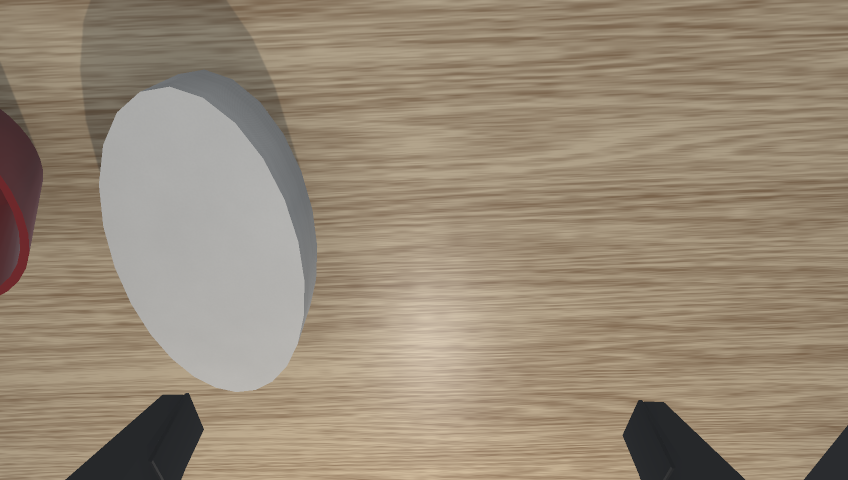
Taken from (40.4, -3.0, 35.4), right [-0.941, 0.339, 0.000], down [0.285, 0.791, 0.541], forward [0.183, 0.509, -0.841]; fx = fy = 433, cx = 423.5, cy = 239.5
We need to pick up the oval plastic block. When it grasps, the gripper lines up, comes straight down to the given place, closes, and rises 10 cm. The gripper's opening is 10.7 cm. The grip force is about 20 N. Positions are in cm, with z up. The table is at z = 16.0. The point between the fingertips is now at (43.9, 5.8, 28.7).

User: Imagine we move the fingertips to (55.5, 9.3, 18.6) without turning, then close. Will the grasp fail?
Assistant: No.

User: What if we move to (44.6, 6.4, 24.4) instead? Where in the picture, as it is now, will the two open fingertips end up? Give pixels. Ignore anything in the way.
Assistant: (244, 314) and (558, 319)

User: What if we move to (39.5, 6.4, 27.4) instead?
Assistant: (376, 344) and (782, 351)

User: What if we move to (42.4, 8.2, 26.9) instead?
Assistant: (313, 394) and (661, 399)

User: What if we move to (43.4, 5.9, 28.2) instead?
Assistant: (222, 390) and (638, 396)
